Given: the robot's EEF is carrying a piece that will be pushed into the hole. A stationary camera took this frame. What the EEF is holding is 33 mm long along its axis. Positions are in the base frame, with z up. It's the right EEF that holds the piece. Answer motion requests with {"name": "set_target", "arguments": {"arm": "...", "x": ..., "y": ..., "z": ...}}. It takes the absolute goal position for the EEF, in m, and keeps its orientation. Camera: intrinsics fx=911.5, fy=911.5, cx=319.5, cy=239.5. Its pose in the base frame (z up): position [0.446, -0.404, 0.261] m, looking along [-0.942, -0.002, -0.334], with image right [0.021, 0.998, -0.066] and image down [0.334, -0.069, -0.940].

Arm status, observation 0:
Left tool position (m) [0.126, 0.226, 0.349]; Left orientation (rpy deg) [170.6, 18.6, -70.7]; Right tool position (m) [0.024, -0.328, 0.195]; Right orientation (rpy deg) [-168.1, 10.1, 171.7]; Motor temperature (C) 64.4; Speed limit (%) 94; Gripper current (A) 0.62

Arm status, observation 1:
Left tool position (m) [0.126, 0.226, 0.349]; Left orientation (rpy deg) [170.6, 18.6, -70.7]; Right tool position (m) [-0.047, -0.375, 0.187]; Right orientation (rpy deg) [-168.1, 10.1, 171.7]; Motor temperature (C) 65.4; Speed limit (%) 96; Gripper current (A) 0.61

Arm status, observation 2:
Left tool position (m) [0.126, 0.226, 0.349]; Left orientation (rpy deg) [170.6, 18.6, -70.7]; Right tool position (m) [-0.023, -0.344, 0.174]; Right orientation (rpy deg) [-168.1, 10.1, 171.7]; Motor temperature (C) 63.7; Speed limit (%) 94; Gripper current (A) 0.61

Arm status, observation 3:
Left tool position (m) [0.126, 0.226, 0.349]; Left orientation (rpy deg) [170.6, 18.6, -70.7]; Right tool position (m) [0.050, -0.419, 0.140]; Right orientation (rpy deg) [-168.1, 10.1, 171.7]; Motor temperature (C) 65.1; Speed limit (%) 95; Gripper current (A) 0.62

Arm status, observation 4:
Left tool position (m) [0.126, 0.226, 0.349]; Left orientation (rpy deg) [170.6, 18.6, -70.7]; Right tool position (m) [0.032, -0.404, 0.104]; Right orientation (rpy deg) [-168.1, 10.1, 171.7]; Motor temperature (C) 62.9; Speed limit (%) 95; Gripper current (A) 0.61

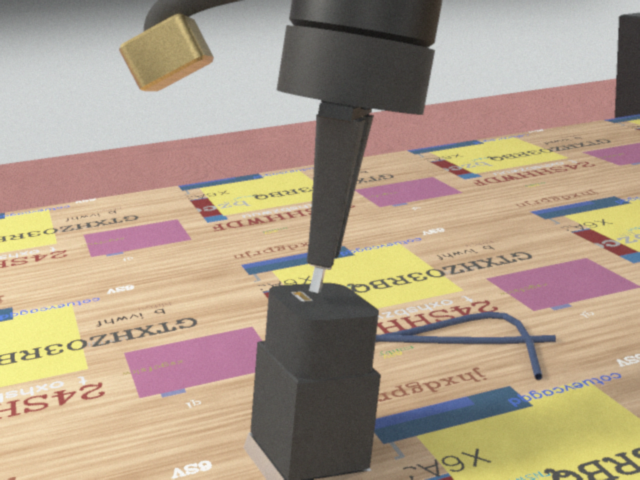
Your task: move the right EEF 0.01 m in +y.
{"name": "set_target", "arguments": {"arm": "right", "x": 0.032, "y": -0.394, "z": 0.104}}
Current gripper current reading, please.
0.61 A
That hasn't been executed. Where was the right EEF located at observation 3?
[0.050, -0.419, 0.140]
